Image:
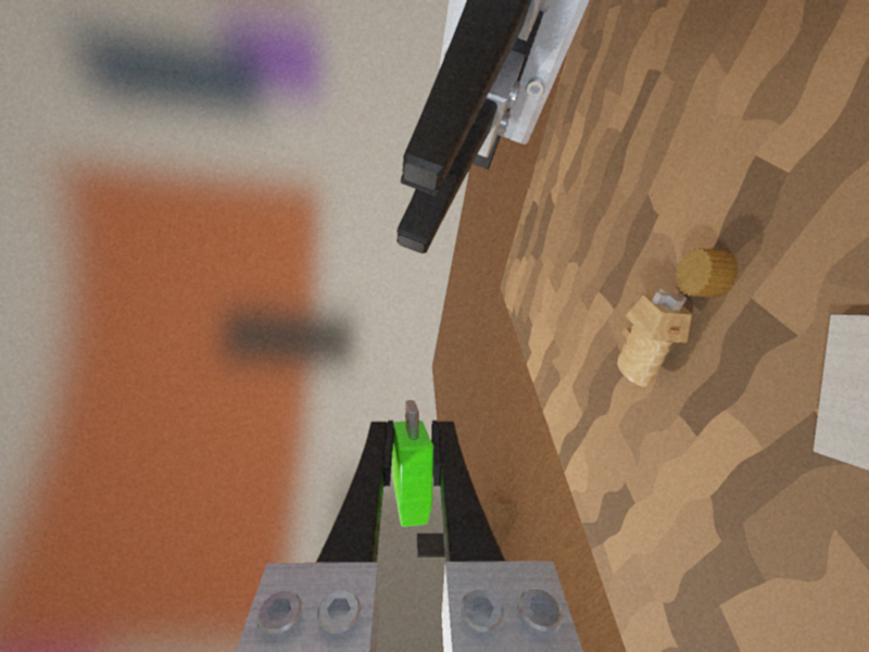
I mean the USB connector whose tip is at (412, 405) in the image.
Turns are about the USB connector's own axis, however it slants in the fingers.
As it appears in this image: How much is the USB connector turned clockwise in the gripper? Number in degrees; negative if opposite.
-9
